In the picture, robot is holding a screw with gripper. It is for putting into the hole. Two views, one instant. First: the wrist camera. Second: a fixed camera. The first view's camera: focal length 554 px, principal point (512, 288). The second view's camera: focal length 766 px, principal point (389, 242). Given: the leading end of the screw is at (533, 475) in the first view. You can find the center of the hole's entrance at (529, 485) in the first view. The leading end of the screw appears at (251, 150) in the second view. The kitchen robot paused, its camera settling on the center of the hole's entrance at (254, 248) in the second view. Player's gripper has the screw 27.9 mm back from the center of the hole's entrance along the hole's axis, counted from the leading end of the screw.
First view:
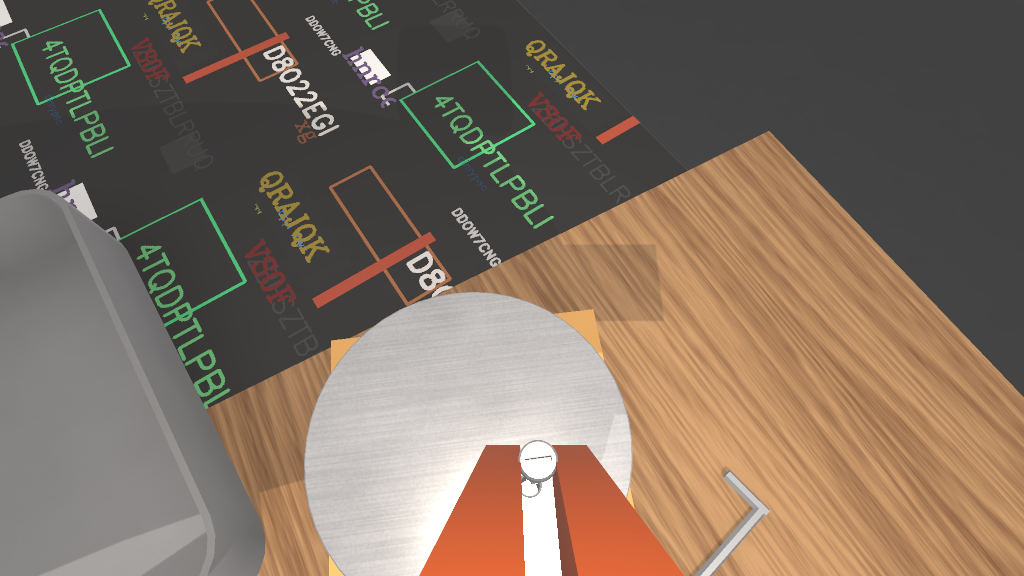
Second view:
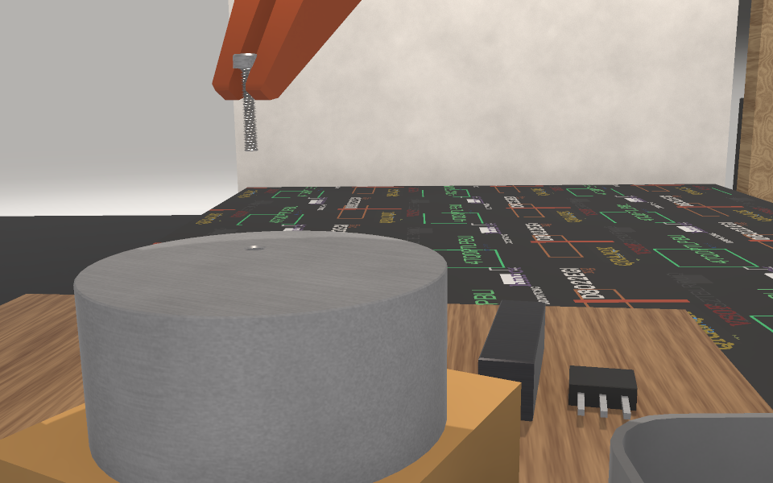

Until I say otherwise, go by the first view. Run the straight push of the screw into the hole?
Yes. It's lined up and straight, so slide it straight in.
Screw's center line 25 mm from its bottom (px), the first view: (538, 460)
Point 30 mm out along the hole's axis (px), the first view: (533, 472)
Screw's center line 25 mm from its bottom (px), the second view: (246, 59)
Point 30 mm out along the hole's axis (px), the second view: (249, 143)
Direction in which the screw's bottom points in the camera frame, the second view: [0.01, 0.98, 0.20]
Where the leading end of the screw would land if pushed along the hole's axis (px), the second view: (255, 247)
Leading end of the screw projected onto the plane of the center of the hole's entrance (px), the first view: (530, 486)
